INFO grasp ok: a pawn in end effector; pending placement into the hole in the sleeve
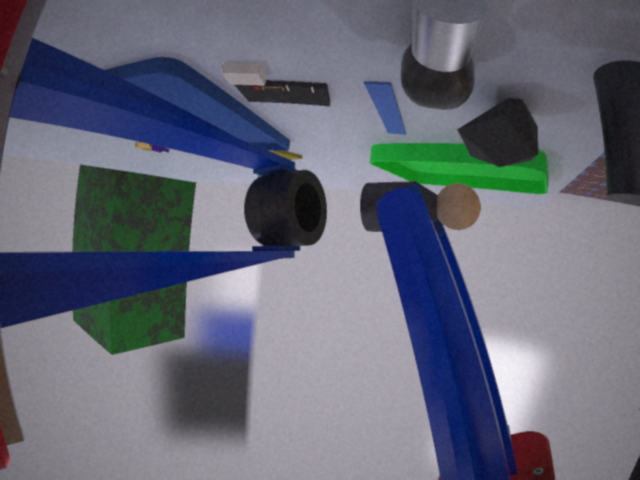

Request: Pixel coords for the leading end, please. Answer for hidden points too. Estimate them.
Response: (367, 207)

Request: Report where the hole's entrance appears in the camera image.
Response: (308, 207)

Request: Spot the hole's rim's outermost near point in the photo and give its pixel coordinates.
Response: (294, 208)

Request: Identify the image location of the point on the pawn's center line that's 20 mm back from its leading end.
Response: (419, 206)

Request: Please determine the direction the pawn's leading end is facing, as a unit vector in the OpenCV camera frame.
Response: [-0.91, -0.03, 0.42]

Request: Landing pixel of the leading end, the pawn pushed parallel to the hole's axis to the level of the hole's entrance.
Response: (303, 211)

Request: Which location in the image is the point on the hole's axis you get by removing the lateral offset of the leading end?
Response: (371, 203)

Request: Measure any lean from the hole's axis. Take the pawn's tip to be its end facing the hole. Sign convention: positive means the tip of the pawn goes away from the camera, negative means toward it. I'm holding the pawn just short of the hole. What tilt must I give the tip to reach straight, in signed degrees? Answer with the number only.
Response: 5.0

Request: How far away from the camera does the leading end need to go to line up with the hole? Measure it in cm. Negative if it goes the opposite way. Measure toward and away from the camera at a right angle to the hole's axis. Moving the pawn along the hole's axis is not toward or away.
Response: +0.45

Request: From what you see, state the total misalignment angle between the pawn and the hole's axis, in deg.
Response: 5.5 degrees
